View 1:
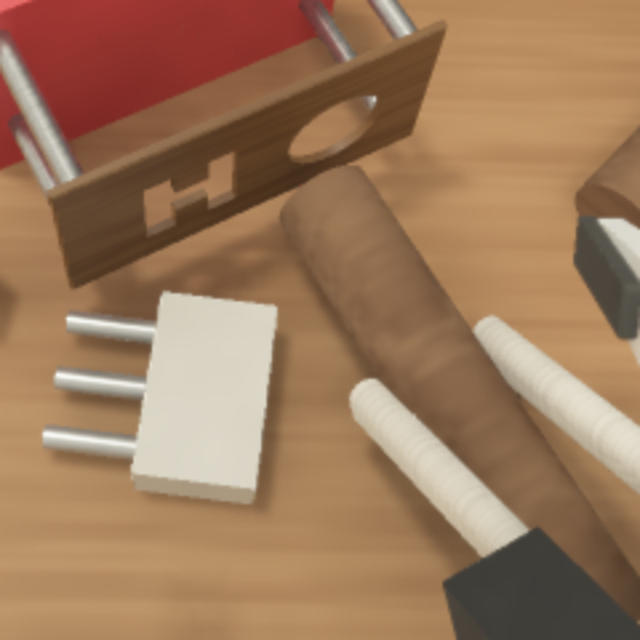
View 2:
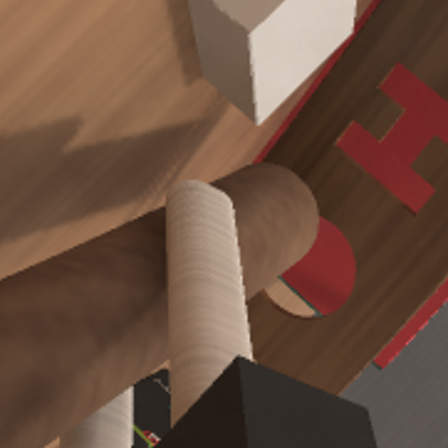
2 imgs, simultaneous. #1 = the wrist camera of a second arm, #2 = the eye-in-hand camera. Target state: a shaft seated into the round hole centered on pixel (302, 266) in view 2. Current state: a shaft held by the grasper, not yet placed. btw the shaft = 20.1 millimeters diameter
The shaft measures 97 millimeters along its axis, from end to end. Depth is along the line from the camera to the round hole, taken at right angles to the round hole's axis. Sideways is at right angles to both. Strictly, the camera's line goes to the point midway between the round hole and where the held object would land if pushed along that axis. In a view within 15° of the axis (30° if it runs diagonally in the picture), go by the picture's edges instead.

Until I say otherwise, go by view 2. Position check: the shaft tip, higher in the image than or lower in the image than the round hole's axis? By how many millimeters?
Higher, 11.5 mm

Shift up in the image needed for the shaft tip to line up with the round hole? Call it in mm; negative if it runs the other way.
-11.5

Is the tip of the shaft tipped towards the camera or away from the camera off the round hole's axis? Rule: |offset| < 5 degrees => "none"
none

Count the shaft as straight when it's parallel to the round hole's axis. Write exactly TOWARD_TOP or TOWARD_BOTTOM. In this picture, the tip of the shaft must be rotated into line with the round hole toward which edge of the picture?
TOWARD_BOTTOM

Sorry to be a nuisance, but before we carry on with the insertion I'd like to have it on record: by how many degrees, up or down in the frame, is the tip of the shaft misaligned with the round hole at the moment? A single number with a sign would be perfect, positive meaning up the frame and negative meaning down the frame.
+3°
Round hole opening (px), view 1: (335, 130)
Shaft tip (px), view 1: (322, 197)
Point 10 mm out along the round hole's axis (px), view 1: (360, 169)
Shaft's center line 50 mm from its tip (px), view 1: (455, 402)
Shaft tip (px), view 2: (266, 216)
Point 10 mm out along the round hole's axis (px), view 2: (280, 279)
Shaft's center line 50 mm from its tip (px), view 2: (132, 297)
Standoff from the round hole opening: 7.9 mm
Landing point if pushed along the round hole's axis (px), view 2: (284, 208)
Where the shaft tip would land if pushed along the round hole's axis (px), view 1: (303, 166)

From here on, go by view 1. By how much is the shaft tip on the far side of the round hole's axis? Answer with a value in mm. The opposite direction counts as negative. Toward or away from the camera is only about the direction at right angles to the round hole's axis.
7.1

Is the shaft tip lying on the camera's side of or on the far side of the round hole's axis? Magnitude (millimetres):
Far side, 7.1 mm
